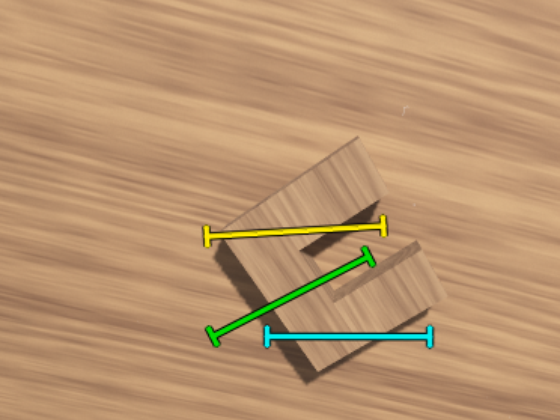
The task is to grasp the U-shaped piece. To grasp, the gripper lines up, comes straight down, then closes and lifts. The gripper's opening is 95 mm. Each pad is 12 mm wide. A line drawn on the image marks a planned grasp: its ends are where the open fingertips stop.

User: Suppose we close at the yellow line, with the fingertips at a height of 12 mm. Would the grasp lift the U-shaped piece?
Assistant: Yes.
